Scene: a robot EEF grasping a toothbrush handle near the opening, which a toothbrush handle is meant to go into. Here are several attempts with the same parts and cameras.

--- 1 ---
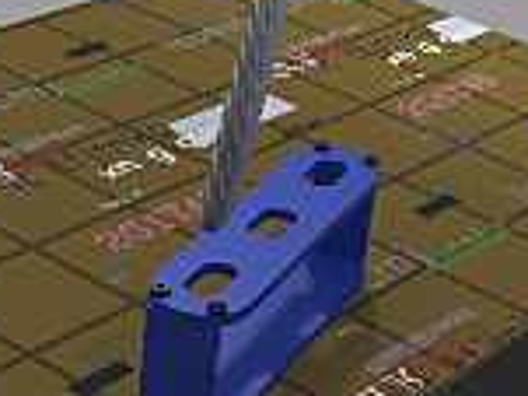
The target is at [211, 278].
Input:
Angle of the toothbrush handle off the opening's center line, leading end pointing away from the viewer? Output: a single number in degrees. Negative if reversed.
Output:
-2.8
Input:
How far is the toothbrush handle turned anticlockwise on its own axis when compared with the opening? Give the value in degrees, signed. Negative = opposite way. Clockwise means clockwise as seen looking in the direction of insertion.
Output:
3.0

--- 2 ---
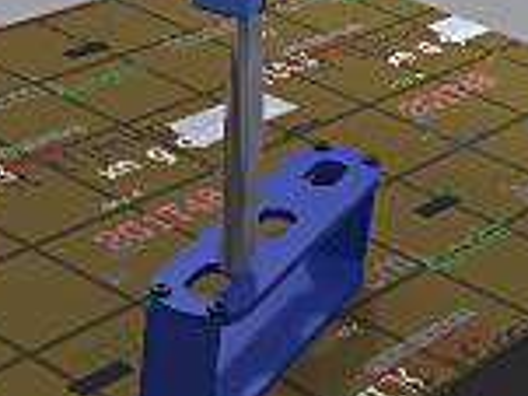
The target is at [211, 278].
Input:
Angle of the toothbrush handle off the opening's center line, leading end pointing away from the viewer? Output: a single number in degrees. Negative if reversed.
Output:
0.7
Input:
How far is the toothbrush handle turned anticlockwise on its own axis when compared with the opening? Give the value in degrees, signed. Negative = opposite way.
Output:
2.7

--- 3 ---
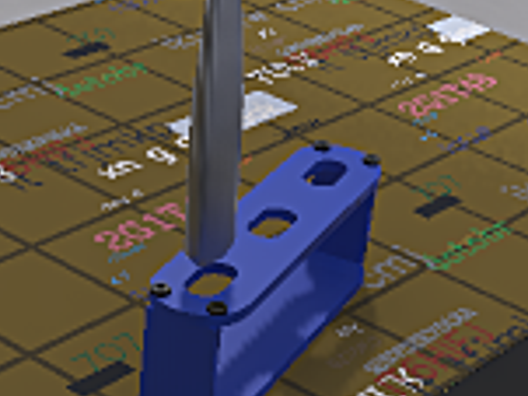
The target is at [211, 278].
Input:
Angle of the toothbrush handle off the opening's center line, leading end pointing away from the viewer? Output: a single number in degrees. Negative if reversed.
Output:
2.1
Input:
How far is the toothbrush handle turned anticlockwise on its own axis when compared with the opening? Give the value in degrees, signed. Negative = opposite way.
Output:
-19.9

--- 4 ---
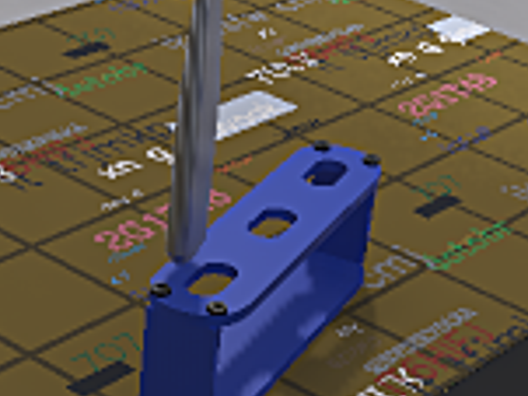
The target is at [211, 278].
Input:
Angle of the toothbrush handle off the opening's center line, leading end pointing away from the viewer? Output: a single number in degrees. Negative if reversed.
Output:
0.0
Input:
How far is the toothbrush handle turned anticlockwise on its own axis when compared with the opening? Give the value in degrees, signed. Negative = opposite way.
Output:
0.2

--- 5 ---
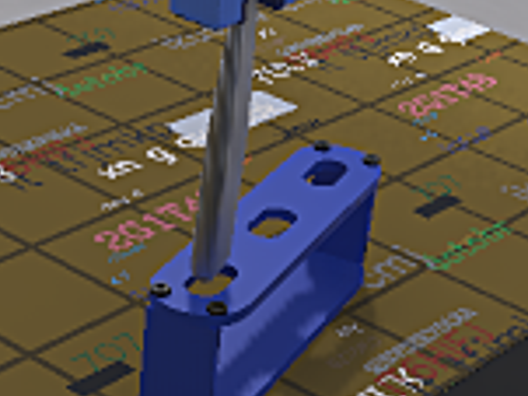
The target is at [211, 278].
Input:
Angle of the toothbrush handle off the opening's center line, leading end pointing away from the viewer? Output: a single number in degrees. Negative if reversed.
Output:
5.1
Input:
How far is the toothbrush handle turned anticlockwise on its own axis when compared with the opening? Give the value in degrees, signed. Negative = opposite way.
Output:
0.8

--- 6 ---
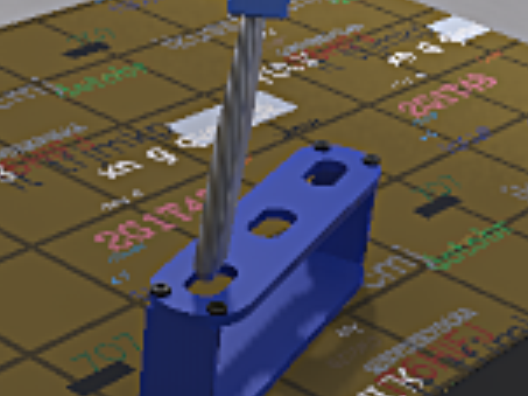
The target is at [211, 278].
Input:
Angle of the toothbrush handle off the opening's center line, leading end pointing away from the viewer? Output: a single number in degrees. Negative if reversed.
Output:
-1.6
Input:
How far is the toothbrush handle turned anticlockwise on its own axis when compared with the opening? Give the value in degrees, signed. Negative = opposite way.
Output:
9.6

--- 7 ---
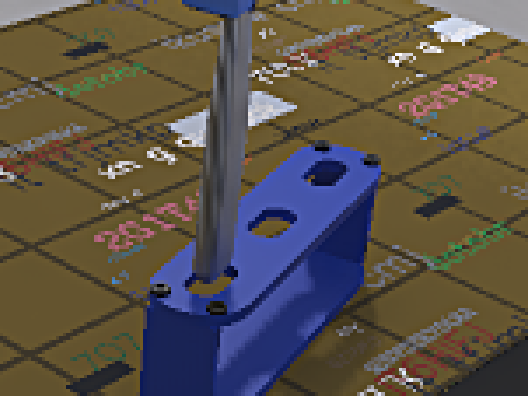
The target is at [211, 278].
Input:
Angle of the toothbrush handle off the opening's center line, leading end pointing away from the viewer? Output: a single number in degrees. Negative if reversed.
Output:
0.0
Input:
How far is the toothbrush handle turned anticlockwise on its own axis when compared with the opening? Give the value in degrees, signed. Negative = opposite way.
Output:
0.0

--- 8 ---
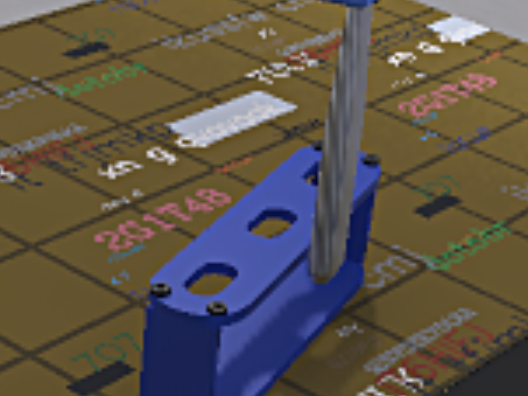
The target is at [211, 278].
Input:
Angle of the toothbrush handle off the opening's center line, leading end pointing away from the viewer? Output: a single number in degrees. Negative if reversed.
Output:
-6.0
